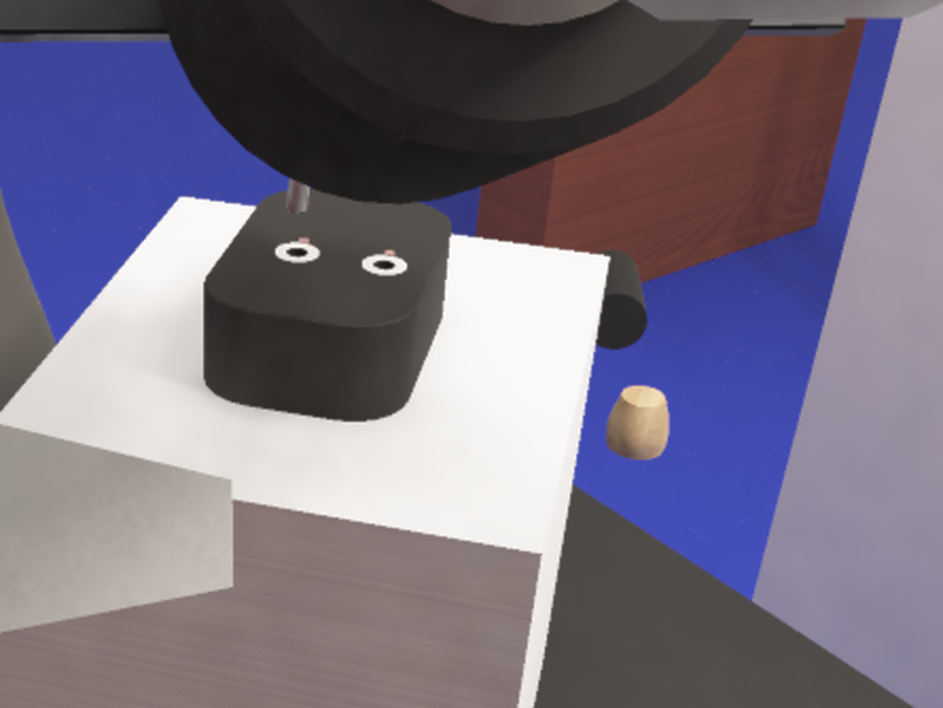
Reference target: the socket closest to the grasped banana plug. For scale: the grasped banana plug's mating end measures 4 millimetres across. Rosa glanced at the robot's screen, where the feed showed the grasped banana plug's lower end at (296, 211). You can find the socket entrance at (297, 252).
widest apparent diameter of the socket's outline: 23 px
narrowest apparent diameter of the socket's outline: 10 px
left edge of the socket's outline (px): (285, 252)
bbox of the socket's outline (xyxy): [286, 247, 308, 257]
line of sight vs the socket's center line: 65 deg
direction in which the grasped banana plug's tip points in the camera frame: [-0.12, 0.85, 0.52]
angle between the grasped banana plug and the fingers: 65 deg
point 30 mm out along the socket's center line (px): (303, 95)
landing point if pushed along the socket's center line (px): (294, 253)
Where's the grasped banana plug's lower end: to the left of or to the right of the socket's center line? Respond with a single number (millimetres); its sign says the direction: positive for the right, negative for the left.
-0.5
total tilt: 6 deg
